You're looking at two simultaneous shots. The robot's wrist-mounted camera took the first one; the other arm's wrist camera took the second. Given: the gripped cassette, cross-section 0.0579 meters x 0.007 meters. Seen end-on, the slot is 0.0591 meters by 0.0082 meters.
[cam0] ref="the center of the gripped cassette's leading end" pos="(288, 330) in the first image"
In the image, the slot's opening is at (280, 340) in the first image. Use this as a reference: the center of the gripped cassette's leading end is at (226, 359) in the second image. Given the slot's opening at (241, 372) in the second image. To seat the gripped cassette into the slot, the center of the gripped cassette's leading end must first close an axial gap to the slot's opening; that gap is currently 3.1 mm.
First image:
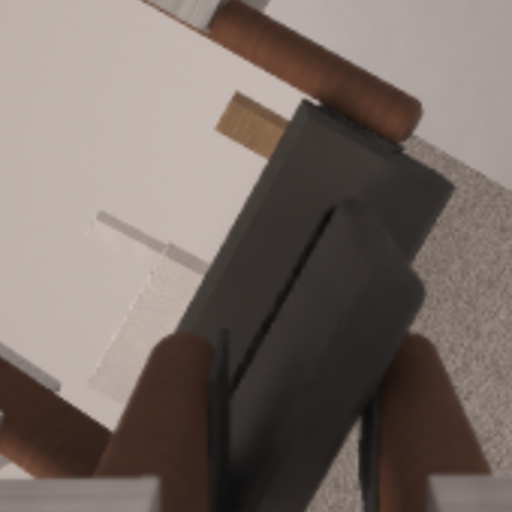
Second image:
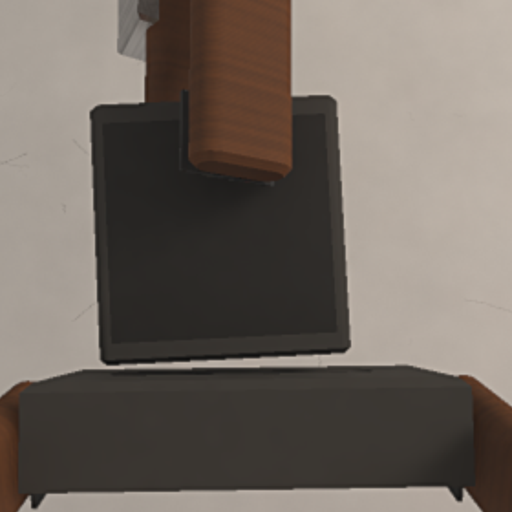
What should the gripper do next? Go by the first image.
Tilt the gripped cassette's tail end 2° further from the camera, pivoting on its leading end. Shift the gripped cassette 2 mm to the left and 3 mm further from the camera. Then push it straight in.
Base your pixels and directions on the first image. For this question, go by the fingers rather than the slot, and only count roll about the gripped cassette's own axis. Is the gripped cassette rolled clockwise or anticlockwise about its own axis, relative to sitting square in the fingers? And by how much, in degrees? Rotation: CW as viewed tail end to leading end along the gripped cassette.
Clockwise, 28°
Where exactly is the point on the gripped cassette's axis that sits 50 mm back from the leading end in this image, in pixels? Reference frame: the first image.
(290, 447)
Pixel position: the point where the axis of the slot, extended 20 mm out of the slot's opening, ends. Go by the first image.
(279, 382)
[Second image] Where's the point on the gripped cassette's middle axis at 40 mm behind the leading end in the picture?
(218, 188)
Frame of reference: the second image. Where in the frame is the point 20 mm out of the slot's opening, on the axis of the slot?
(240, 286)
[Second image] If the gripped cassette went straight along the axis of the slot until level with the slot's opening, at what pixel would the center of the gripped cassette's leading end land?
(226, 372)
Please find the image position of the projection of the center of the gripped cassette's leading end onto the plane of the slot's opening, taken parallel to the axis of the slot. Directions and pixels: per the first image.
(288, 324)
